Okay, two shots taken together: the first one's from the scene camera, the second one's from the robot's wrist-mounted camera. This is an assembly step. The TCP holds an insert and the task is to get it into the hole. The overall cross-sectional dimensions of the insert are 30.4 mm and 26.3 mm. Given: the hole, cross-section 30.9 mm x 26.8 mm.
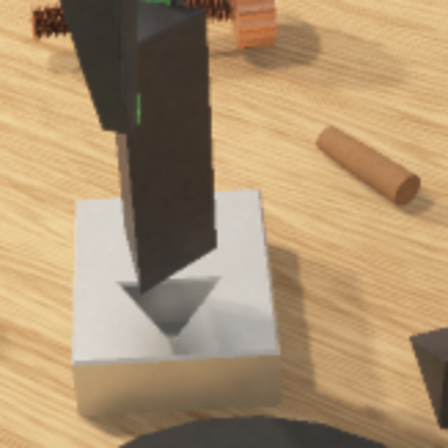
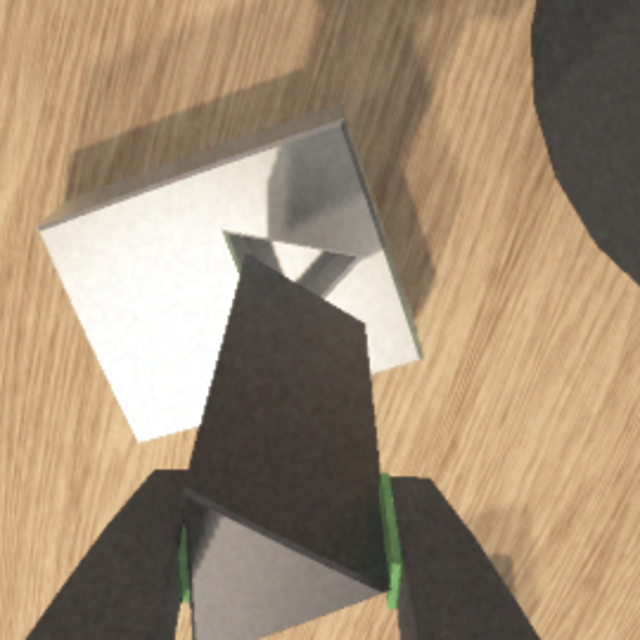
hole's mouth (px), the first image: (170, 300)
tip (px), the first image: (160, 258)
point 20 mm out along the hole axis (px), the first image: (167, 253)
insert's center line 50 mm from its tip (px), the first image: (150, 129)
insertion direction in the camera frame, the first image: [0.10, 0.74, 0.66]
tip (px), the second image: (285, 318)
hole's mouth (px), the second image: (285, 281)
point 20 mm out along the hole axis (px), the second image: (281, 314)
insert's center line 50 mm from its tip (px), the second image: (271, 438)
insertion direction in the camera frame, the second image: [-0.01, -0.33, 0.94]
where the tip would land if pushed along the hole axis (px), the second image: (288, 289)
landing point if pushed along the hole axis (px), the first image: (164, 300)
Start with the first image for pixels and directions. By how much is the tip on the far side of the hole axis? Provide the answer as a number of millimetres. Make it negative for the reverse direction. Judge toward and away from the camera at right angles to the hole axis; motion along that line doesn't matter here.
0.0
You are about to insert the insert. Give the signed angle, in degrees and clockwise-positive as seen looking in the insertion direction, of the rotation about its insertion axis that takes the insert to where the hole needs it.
-21°
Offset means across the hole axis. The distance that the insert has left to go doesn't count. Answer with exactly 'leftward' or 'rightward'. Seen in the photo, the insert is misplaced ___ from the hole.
leftward
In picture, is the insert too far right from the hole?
No
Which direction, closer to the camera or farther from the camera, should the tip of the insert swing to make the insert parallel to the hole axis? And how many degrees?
0°
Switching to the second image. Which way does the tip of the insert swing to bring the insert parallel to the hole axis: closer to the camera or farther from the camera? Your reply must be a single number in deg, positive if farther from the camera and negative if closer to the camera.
0
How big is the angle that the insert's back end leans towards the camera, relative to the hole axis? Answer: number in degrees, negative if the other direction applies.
0
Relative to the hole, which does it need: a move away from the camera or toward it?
toward
